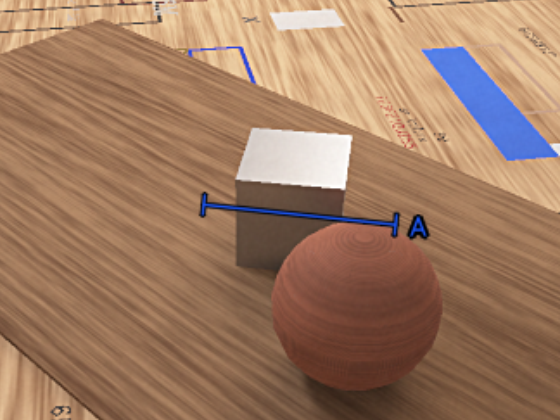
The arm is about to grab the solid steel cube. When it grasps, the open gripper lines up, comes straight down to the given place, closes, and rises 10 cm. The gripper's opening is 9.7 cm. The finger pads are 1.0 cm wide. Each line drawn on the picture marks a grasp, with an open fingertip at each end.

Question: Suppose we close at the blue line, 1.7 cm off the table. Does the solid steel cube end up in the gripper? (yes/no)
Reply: yes
